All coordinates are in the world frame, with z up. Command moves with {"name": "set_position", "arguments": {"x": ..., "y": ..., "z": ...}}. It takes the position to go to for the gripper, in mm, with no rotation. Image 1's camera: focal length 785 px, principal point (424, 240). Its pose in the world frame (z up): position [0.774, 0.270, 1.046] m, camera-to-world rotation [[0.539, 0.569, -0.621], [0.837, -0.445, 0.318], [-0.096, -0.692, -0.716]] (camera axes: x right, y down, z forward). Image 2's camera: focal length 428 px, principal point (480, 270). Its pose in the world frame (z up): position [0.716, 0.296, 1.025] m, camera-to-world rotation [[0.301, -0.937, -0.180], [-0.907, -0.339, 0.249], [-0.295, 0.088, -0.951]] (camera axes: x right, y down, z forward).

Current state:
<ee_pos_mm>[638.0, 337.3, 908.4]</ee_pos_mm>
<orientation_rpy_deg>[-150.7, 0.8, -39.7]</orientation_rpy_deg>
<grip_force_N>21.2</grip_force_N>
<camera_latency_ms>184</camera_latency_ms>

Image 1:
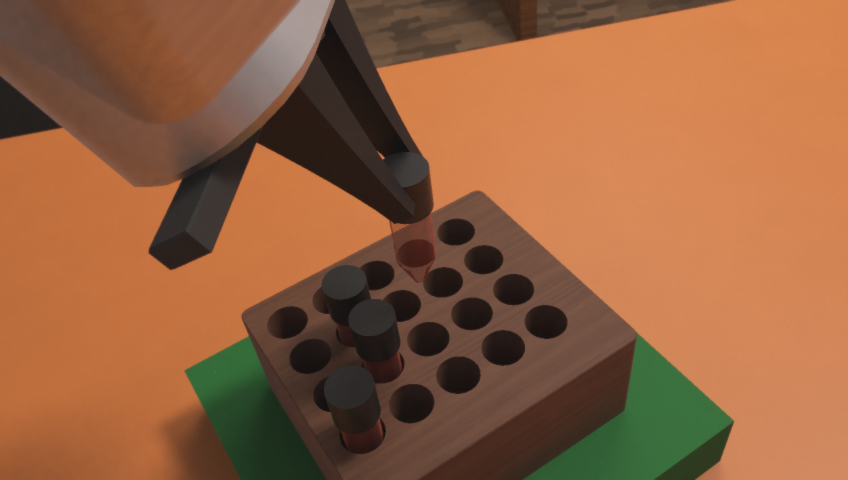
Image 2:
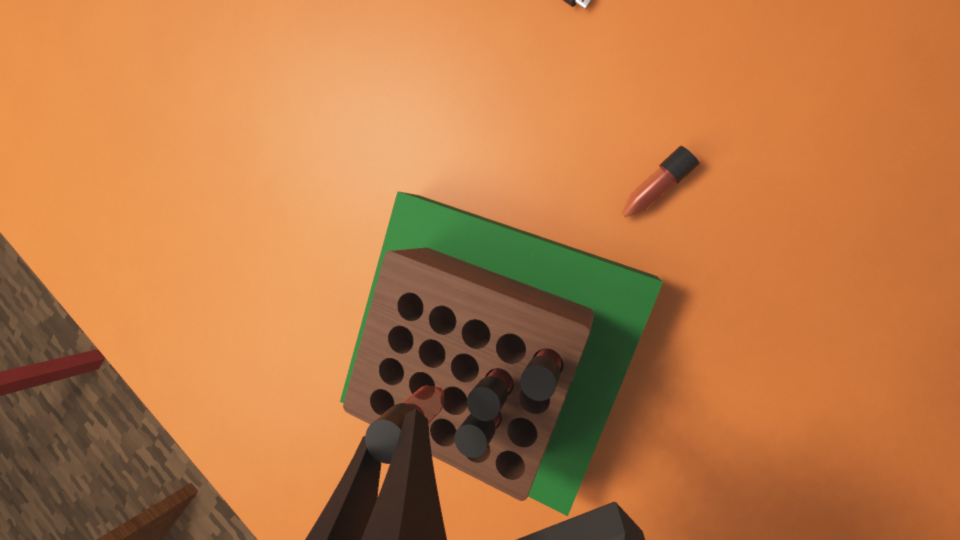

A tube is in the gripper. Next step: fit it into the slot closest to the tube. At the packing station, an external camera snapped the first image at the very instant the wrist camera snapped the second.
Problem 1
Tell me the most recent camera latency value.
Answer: 184 ms
